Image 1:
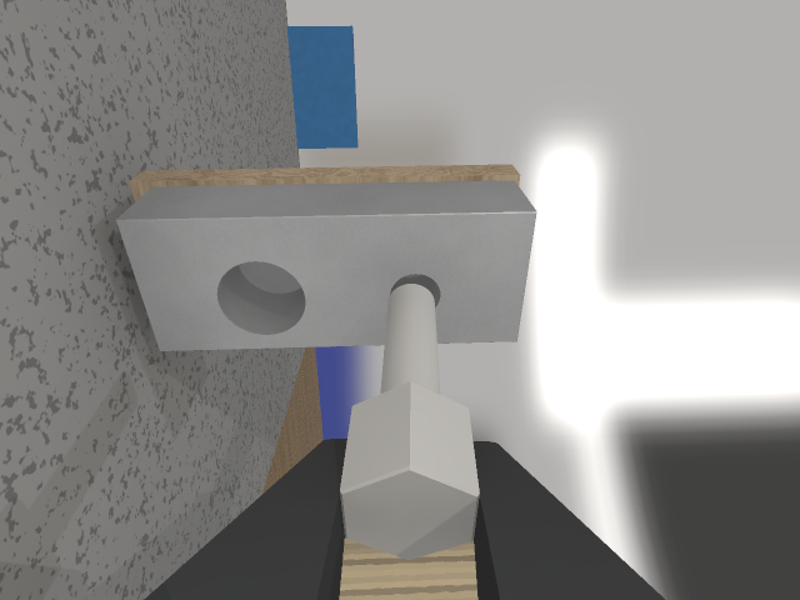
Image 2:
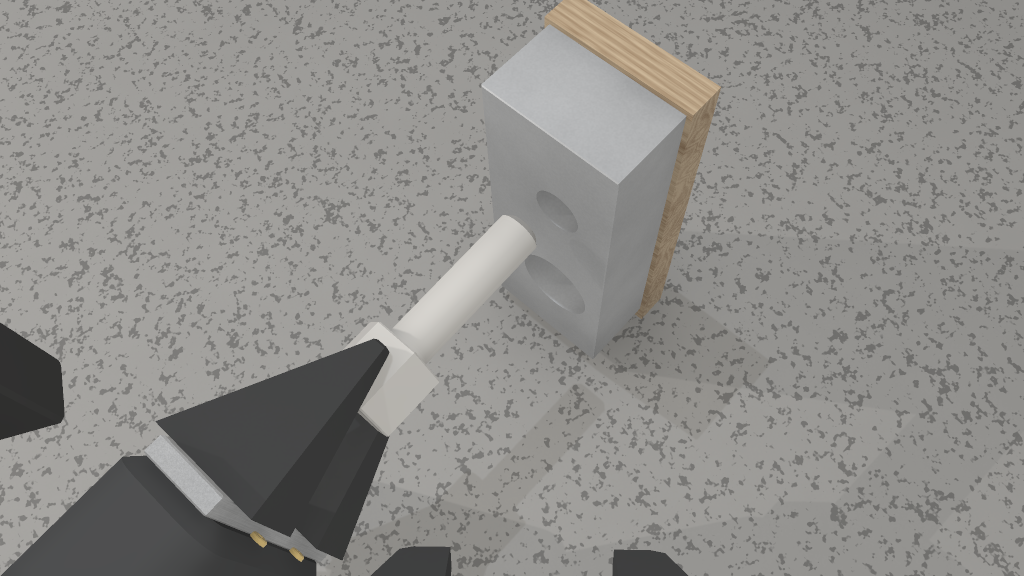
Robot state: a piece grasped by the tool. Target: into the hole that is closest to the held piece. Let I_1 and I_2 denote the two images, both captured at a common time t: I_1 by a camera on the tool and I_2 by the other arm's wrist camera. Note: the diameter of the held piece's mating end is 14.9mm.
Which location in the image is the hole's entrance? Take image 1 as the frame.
(415, 296)
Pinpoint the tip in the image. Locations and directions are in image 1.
(411, 300)
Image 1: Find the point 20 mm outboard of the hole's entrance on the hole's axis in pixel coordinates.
(419, 330)
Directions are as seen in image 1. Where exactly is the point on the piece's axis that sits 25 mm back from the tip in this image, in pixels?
(410, 349)
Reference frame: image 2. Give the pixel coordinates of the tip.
(522, 227)
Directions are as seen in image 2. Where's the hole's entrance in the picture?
(556, 211)
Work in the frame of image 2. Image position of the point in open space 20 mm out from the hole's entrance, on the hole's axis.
(514, 253)
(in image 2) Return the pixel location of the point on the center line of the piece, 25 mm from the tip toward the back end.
(469, 283)
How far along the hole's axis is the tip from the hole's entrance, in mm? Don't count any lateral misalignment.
10.6 mm
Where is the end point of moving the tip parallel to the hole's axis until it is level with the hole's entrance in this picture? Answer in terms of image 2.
(544, 206)
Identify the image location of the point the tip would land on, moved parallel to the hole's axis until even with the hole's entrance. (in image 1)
(409, 283)
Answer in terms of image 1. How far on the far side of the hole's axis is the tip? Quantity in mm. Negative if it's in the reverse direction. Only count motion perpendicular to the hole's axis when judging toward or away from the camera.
-5.2
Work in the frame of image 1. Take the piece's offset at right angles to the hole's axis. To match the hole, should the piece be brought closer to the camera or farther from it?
Farther
